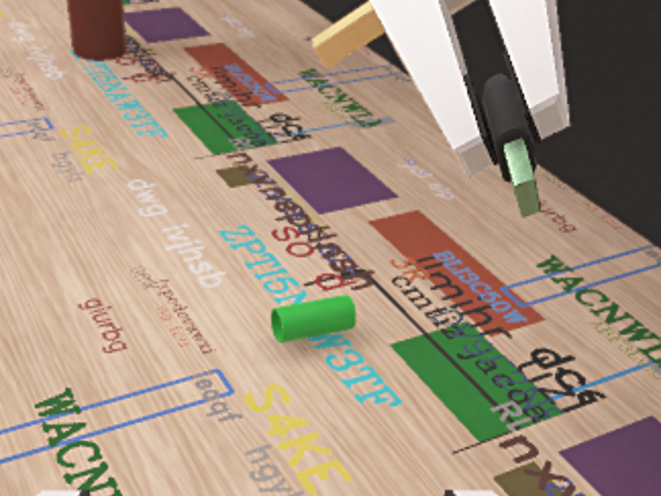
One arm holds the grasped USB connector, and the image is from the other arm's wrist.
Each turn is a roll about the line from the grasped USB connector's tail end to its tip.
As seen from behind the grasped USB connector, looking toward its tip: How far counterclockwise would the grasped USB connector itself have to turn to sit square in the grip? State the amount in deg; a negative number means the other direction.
-7
